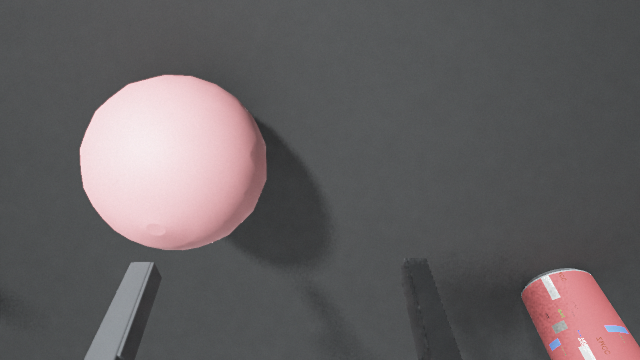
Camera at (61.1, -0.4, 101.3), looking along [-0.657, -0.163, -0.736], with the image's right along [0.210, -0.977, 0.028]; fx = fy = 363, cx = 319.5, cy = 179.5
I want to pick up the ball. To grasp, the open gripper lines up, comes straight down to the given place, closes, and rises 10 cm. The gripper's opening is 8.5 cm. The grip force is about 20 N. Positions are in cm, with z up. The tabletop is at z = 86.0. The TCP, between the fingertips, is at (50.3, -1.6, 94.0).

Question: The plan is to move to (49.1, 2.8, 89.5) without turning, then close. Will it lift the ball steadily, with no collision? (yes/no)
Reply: yes

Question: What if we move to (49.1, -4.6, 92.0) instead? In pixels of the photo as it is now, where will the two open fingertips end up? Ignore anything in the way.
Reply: (250, 250) and (449, 247)

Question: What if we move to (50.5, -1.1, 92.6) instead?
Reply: (157, 231) and (385, 228)

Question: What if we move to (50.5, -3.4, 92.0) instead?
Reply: (222, 227) and (438, 224)

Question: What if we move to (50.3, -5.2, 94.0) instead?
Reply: (262, 279) and (492, 275)

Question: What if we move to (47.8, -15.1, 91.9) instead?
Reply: (462, 286) and (630, 284)

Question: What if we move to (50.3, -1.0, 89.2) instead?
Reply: (177, 174) and (368, 173)

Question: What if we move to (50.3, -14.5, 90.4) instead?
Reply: (464, 230) and (636, 228)

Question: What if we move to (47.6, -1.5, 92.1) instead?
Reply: (174, 266) and (369, 263)
